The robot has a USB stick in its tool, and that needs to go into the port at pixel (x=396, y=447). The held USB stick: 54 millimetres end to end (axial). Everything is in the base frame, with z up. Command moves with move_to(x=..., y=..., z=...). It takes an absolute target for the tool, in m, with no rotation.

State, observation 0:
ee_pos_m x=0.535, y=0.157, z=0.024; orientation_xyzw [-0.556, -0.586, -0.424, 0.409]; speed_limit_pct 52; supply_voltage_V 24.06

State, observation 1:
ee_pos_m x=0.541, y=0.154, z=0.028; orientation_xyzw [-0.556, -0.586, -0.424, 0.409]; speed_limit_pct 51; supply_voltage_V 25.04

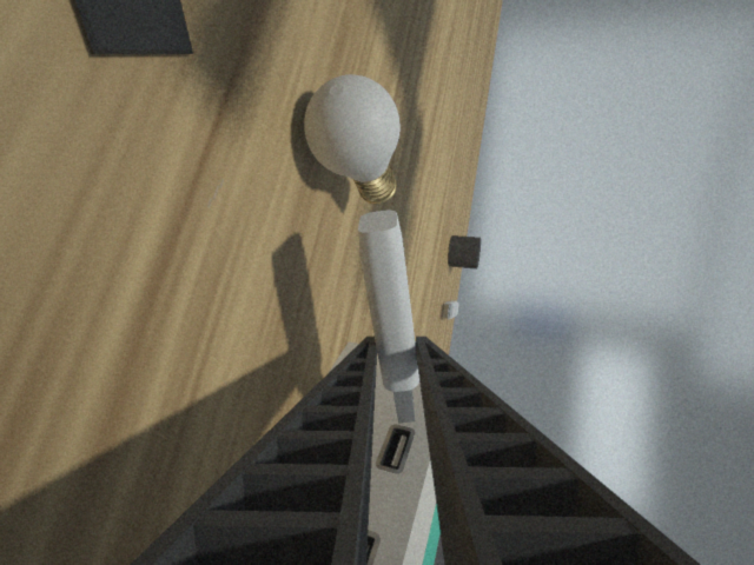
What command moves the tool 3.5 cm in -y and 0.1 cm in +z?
move_to(x=0.541, y=0.119, z=0.029)
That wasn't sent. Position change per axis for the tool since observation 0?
x=0.006, y=-0.003, z=0.004
